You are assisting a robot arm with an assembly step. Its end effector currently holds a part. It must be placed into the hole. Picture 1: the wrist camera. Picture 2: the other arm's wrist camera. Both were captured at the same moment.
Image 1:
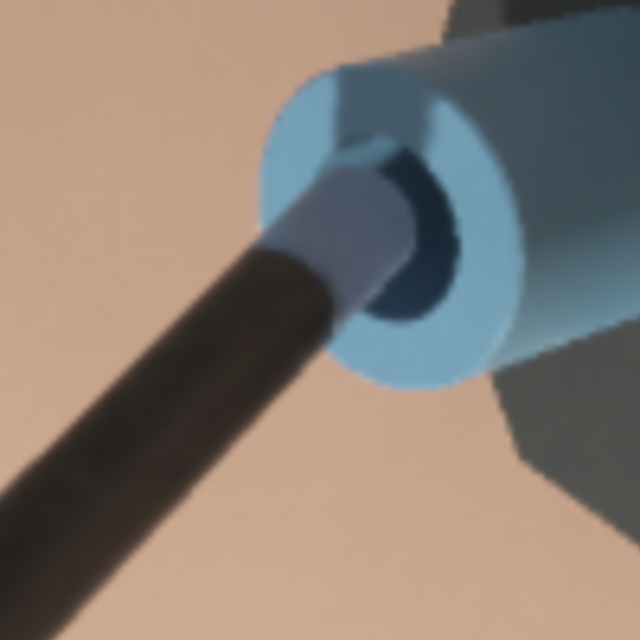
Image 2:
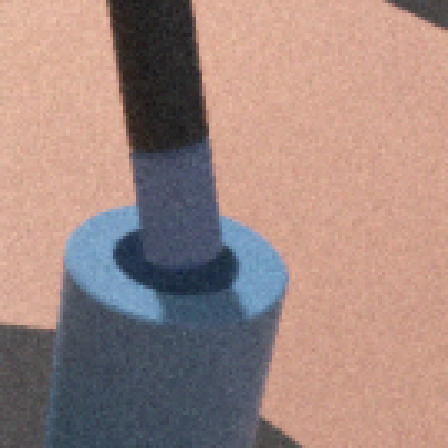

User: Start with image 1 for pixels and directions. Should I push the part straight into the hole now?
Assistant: Not yet. Swing the part's back end 18° up in the image and 4° away from the camera, pivoting on its leading end. Then slide it straight in.
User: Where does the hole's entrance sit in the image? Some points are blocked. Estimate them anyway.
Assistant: (382, 229)
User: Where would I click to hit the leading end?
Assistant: (369, 211)
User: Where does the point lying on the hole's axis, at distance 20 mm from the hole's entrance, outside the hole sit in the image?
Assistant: (218, 281)
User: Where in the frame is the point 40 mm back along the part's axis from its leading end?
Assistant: (111, 478)
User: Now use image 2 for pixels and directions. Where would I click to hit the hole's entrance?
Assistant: (176, 259)
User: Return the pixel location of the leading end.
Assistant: (185, 257)
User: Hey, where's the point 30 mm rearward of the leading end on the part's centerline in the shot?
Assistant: (150, 10)
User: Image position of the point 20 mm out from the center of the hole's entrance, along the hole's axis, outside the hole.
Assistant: (199, 112)
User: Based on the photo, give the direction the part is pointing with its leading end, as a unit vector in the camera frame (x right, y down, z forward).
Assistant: [0.15, 0.92, 0.36]
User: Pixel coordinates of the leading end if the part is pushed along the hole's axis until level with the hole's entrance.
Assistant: (183, 267)
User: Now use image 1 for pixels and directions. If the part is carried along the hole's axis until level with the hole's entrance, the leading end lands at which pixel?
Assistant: (379, 208)
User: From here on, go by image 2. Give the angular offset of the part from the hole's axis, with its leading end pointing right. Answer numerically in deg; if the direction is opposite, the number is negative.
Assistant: 16
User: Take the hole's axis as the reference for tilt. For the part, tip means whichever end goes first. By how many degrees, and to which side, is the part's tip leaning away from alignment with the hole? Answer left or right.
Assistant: 16 degrees, right
